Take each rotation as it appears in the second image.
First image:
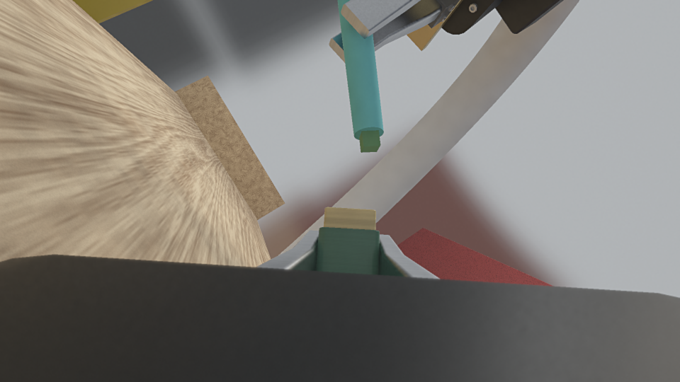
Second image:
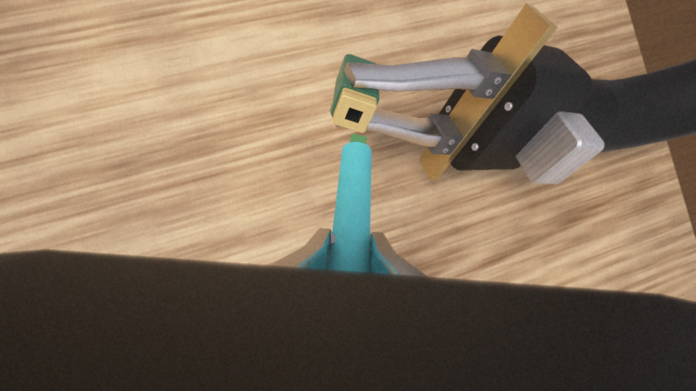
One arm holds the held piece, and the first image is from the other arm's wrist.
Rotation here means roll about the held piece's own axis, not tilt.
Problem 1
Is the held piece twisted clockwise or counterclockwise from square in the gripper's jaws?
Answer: clockwise
